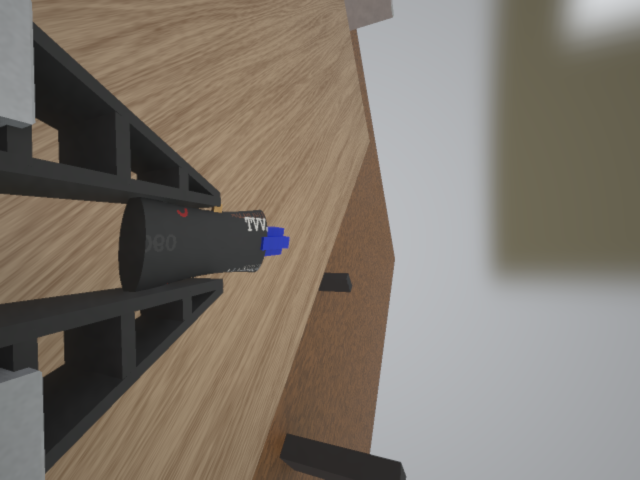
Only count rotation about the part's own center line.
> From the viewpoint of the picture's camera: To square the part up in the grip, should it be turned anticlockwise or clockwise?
anticlockwise
